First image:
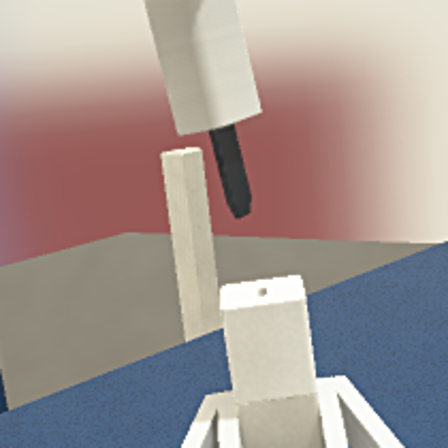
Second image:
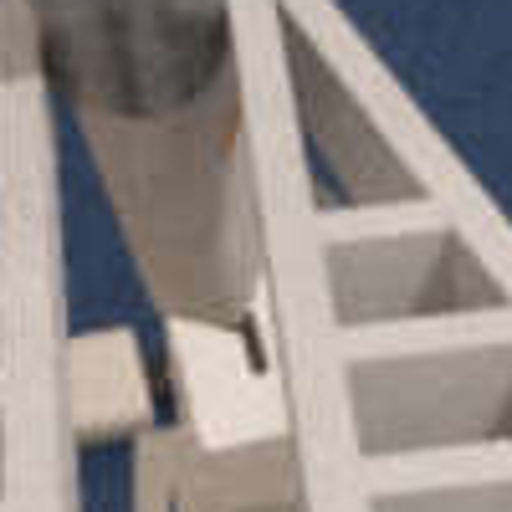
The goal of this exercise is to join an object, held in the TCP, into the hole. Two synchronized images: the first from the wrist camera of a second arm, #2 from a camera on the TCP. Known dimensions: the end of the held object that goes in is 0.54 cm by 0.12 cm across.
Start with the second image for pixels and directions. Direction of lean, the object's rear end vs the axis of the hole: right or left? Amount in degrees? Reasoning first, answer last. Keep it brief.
Tip at x=242, y=311
30 mm back along its center line: x=176, y=115
If it were straight, that would be at x=223, y=106
The difference has a component of 47.2 px left
At about 16.2 px/mm, that's 47.2 / 16.2 = 2.9 mm
Its rear end leans asin(2.9 / 30) = 6° that way, so its tip points right
=> 6° left
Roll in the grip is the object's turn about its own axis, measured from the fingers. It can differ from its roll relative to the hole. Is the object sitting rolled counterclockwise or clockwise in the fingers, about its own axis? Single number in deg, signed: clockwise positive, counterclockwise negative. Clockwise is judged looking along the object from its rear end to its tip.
22
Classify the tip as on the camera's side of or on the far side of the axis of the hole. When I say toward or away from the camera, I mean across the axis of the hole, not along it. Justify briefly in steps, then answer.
The second image: tip at x=242, y=311, hole at x=252, y=341
The first image: tip at x=243, y=216, hole at x=261, y=291
Let g be the gap along the axis, d the offset away from the second image's camera, and s the offset to the right in the second image
s ≈ -0.6 mm
In the second image it looks 2.2 mm out along the axis: 0.41 g + 0.91 d = 2.2
In the first image it looks 9.9 mm out along the axis: 0.98 g + 0.2 d - 0.04 s = 9.9
Solving: g = 10.6 mm, d = -2.3 mm
=> Camera's side
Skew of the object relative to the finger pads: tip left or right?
Right
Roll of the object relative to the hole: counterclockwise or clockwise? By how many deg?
30° clockwise
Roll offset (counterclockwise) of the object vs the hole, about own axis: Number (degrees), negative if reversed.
-30
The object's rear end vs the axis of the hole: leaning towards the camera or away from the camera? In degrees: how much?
1° towards
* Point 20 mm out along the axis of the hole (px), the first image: x=240, y=139
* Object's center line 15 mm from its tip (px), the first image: x=214, y=97
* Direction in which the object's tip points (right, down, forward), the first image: [0.22, 0.90, 0.37]
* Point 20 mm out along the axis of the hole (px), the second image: x=242, y=220
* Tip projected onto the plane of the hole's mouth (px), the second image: x=247, y=371
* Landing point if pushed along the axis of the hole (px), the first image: x=255, y=296
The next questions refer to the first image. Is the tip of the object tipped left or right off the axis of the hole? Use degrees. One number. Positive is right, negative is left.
6
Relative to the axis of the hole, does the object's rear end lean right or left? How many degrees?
6° left
